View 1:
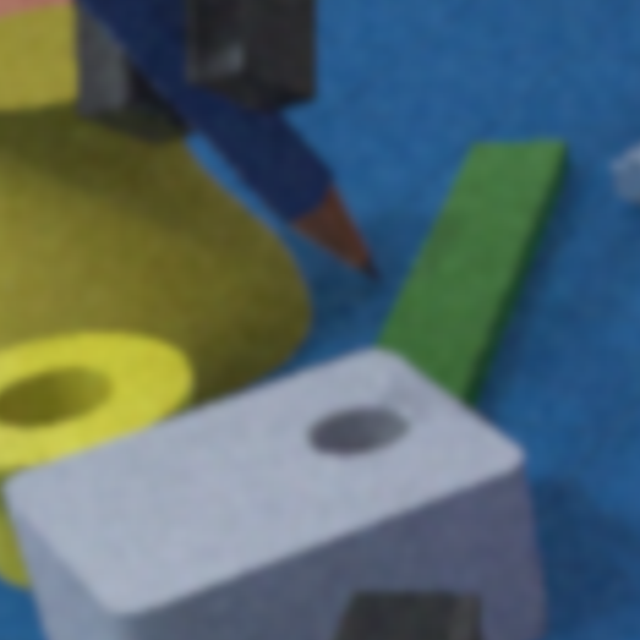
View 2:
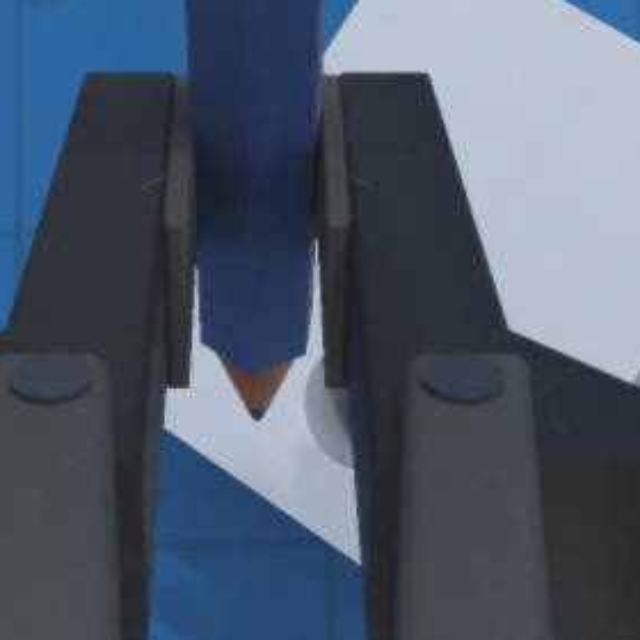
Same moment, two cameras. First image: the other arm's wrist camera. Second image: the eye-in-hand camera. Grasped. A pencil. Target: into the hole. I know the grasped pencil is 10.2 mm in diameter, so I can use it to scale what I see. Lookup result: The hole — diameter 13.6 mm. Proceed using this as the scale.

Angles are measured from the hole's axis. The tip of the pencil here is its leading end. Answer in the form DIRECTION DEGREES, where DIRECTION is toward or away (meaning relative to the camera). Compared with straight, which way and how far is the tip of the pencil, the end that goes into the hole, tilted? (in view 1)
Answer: away 12

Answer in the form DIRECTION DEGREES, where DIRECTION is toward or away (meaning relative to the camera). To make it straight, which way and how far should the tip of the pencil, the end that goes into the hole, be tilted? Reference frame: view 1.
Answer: toward 12

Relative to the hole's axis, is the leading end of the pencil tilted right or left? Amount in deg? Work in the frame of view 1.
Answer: 27° right

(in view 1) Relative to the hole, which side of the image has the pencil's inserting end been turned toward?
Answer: Right

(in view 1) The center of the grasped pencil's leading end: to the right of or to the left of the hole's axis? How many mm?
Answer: 6.0 mm right

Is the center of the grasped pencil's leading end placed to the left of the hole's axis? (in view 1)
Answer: no
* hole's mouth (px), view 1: (359, 429)
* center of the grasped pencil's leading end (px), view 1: (377, 278)
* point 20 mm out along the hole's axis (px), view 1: (332, 292)
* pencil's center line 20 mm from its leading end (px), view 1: (284, 172)
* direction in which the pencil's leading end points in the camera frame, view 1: [0.48, 0.52, 0.71]
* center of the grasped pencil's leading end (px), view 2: (257, 416)
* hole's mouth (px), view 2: (369, 401)
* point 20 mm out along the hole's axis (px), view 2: (316, 382)
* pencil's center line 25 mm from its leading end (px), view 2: (257, 264)
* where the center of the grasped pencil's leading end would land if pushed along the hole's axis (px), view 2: (318, 432)
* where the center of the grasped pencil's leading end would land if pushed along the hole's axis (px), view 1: (403, 423)
